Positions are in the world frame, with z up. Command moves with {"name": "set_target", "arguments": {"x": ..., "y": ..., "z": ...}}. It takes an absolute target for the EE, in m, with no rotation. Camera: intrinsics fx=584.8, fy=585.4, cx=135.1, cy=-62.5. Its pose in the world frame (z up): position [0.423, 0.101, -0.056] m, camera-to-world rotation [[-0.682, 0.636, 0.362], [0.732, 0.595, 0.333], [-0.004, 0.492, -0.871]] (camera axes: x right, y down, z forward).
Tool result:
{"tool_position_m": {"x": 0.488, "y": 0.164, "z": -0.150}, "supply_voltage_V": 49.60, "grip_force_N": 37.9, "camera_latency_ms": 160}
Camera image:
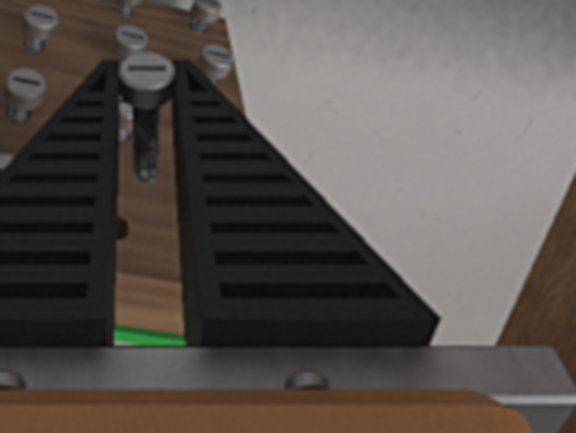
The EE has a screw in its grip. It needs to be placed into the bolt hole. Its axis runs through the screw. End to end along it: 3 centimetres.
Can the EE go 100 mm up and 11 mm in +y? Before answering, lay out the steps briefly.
Now at {"x": 0.488, "y": 0.164, "z": -0.150}
Move by {"x": 0.000, "y": 0.011, "z": 0.100}
x: 0.488 + 0.000 = 0.488
y: 0.164 + 0.011 = 0.175
z: -0.150 + 0.100 = -0.050
Answer: {"name": "set_target", "arguments": {"x": 0.488, "y": 0.175, "z": -0.050}}
